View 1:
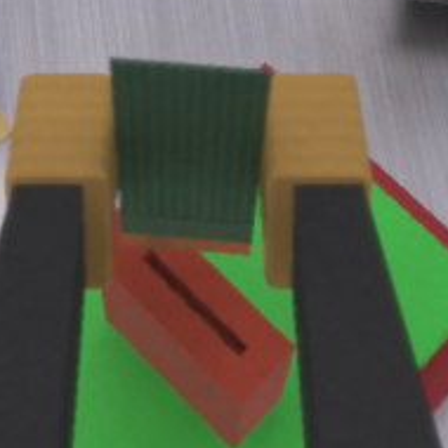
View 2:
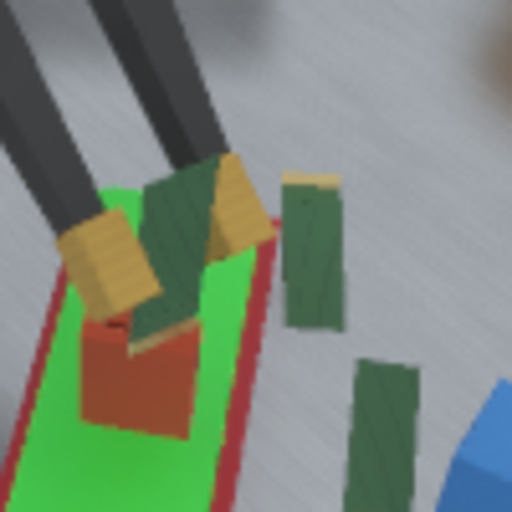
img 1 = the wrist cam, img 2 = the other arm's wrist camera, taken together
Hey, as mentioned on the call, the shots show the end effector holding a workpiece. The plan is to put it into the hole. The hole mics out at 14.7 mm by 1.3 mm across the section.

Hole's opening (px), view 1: (194, 301)
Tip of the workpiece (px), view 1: (186, 247)
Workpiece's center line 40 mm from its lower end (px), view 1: (190, 102)
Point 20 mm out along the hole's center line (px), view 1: (196, 252)
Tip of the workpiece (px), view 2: (162, 341)
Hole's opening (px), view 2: (141, 328)
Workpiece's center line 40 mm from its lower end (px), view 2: (178, 202)
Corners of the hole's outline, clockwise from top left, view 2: (103, 319), (180, 332), (179, 337), (101, 324)
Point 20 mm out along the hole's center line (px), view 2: (144, 258)
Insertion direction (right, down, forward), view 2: [0.04, 0.65, 0.76]
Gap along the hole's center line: 1 mm
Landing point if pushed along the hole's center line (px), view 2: (161, 345)
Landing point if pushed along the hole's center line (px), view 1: (186, 251)

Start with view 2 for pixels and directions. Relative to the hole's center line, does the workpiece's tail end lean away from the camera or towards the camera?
Towards

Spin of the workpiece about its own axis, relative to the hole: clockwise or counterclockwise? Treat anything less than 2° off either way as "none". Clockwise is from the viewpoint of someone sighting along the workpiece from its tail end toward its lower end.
Counterclockwise

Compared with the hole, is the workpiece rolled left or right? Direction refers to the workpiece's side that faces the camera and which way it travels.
Right

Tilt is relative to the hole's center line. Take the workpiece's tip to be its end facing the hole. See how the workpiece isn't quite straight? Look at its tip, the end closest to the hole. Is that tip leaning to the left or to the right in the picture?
Left

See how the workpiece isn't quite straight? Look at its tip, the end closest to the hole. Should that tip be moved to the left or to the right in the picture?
Right

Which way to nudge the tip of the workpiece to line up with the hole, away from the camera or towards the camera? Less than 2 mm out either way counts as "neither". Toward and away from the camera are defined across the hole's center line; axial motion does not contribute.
Away

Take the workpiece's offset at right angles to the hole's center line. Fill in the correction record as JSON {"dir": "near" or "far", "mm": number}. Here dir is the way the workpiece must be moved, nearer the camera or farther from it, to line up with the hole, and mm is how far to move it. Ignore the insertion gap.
{"dir": "far", "mm": 4}

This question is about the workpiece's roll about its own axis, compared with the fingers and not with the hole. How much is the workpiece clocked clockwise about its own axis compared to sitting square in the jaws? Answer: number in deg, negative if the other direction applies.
5
